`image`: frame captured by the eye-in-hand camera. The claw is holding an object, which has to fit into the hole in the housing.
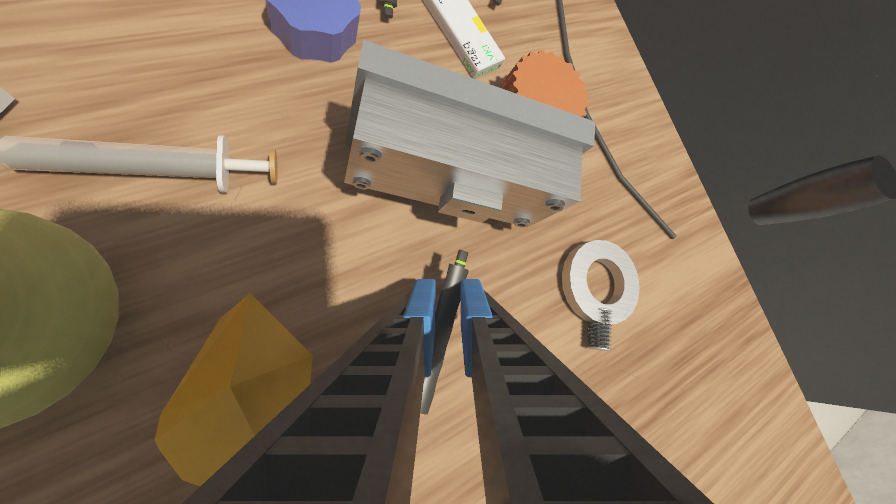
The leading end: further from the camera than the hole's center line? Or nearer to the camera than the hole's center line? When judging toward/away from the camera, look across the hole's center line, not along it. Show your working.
Leading end at (463, 251), hole at (468, 211)
Gap along the axis ≈ 11.8 mm
Pushed straight in, it lands at (467, 218)
Its miss has a component of 6.8 px further from the camera
Scale that way ≈ 1.01 px/mm
Offset = 6.8 / 1.01 = 6.7 mm
=> Further
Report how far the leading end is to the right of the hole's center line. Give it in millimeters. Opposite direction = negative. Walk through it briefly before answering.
Leading end at (463, 251), hole at (468, 211)
Gap along the axis ≈ 11.8 mm
Pushed straight in, it lands at (467, 218)
Its miss has a component of 0.2 px to the left
Scale that way ≈ 2.95 px/mm
Offset = 0.2 / 2.95 = 0.1 mm
=> -0.1
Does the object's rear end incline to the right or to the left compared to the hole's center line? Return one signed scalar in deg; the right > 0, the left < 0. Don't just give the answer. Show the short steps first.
Leading end at (463, 251)
30 mm back along its center line: (438, 338)
If it were straight, that would be at (452, 341)
The difference has a component of 14.5 px to the left
At about 3.1 px/mm, that's 14.5 / 3.1 = 4.7 mm
Its rear end leans asin(4.7 / 30) = 9° that way, so its leading end points to the right
=> -9
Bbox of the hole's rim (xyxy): [462, 210, 474, 213]
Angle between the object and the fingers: 69 degrees
